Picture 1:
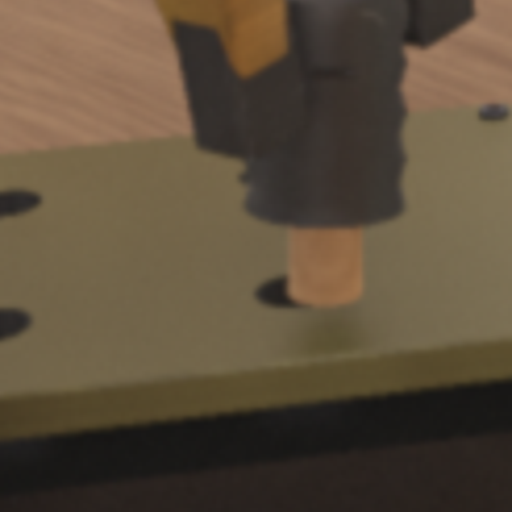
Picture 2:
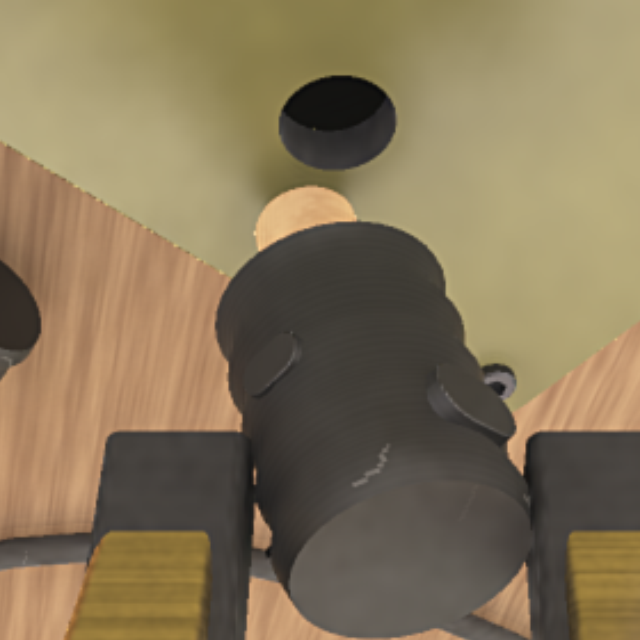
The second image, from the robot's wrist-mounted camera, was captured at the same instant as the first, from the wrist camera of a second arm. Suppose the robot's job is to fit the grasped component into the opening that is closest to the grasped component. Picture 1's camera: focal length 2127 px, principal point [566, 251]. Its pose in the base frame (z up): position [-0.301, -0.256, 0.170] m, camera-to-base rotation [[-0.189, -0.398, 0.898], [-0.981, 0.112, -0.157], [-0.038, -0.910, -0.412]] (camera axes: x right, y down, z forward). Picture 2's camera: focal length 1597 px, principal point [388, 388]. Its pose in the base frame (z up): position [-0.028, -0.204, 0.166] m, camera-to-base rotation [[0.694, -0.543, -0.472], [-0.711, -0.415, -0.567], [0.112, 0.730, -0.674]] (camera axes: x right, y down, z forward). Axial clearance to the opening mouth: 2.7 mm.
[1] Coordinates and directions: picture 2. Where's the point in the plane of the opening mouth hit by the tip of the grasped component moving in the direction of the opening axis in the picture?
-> [301, 202]
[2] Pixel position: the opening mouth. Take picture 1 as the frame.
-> [294, 290]
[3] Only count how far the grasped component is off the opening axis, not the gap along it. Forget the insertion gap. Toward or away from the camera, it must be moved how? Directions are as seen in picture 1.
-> Away from the camera
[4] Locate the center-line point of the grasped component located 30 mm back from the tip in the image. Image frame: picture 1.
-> [325, 28]
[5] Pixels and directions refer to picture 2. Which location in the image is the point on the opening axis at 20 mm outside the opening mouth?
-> [363, 303]
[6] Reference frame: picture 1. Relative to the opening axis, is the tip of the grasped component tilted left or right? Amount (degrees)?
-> left, 5 degrees
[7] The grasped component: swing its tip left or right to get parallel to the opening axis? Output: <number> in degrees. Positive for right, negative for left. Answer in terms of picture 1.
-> 5
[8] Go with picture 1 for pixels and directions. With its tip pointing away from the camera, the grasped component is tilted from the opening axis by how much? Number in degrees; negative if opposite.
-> -6
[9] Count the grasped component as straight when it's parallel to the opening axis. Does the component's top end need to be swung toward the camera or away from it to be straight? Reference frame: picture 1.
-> The top end needs to be swung toward the camera.
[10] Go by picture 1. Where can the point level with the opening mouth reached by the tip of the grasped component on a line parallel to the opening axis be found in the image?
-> [327, 315]
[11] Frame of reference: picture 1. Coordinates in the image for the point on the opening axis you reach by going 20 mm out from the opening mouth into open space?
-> [278, 127]
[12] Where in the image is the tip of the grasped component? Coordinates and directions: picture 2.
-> [304, 224]
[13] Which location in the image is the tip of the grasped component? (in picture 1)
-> [325, 294]
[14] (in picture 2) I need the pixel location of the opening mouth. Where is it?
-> [337, 124]
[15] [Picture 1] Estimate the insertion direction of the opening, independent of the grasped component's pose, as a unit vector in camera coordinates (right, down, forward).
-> [0.04, 0.91, 0.41]
